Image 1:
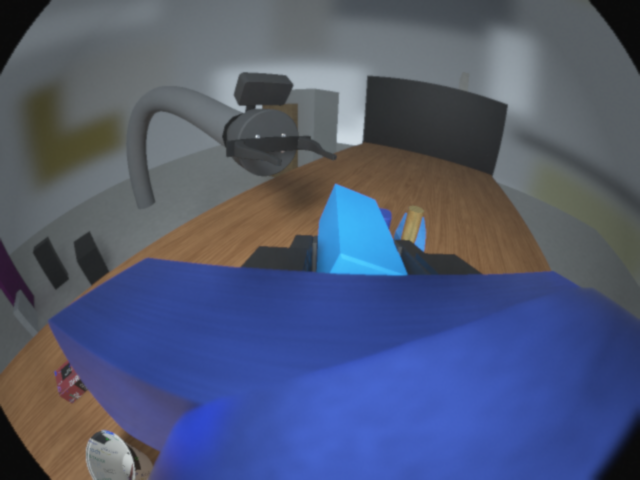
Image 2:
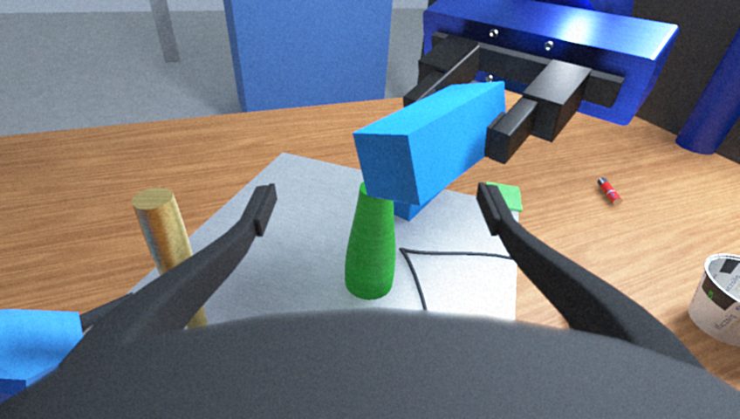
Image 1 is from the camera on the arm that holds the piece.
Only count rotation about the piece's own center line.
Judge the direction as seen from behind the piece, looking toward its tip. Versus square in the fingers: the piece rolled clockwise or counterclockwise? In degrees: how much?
Clockwise, 19°

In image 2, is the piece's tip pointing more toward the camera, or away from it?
Toward

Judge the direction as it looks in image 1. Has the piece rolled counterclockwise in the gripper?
No
